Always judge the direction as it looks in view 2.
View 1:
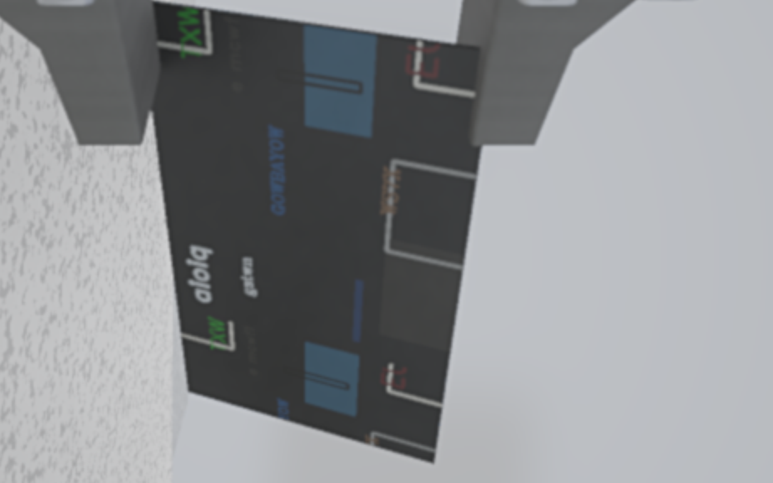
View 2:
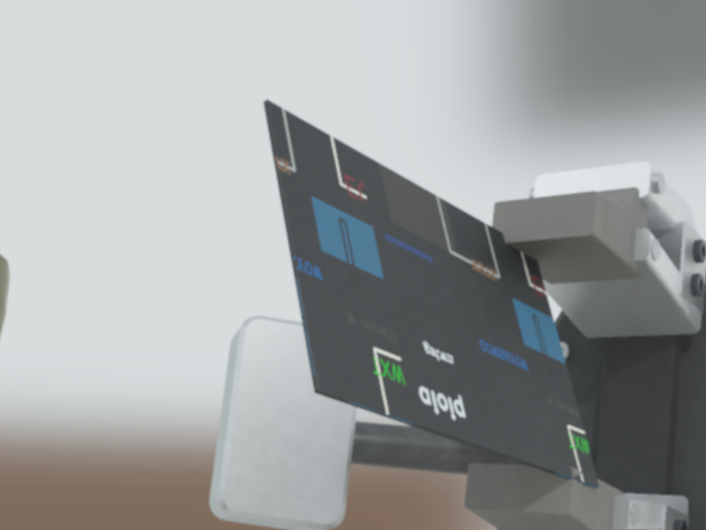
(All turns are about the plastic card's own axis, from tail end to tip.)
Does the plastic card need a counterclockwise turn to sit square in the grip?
No

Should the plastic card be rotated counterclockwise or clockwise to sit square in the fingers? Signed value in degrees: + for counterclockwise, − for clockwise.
-21

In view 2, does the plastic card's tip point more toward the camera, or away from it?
Toward
